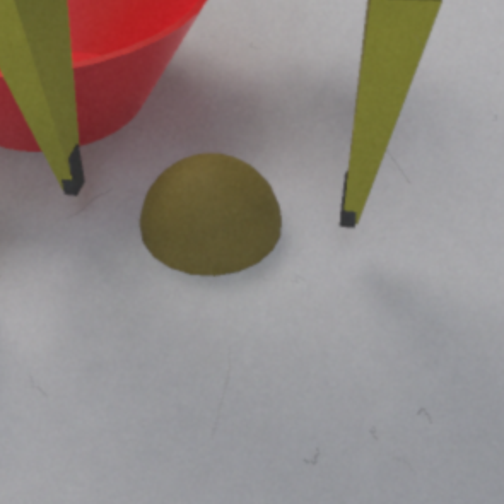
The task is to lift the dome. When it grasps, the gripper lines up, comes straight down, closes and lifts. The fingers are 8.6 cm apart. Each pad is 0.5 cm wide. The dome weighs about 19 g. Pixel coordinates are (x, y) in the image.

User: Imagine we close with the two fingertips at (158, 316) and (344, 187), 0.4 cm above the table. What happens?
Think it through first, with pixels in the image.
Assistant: Way in: clear.
The fingers overlap it by 1.2 cm from their tips.
They meet a corner or a slope.
That's too steep for friction to hold.
Answer: It slips out as the fingers close.
